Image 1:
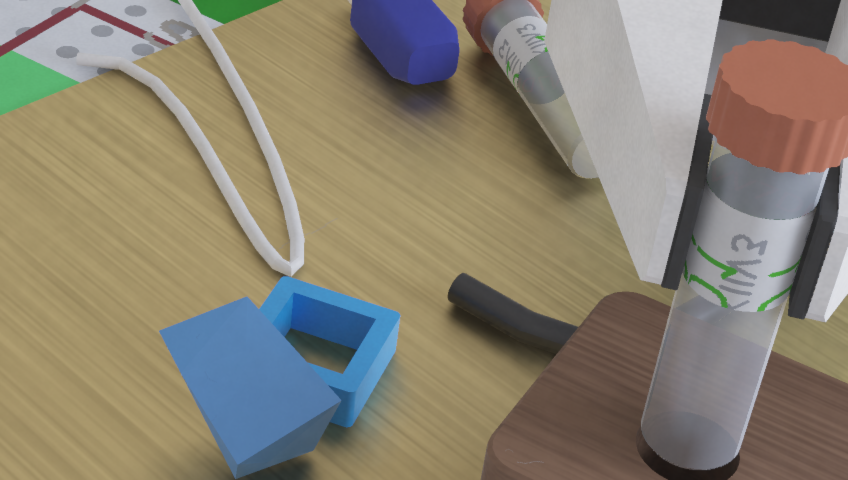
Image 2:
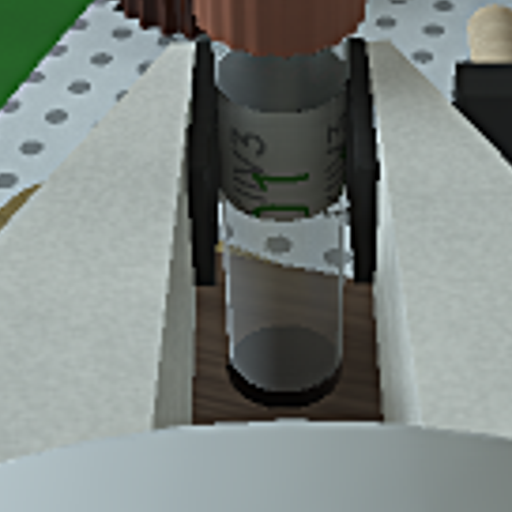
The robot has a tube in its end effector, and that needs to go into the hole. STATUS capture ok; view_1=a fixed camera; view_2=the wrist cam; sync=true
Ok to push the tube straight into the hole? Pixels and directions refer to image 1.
Yes. It's lined up and straight, so guide it straight in.
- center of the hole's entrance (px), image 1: (687,448)
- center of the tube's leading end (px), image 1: (689,437)
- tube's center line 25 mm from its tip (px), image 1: (725,314)
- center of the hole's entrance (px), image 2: (284,365)
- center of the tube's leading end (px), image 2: (286,355)
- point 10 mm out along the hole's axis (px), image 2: (283,317)
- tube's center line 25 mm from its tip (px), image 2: (283,223)
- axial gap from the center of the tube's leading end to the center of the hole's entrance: 2 mm
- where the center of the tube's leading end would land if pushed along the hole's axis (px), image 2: (286,366)
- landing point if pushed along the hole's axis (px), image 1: (686,447)
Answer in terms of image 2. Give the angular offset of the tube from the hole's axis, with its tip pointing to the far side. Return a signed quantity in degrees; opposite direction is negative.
0
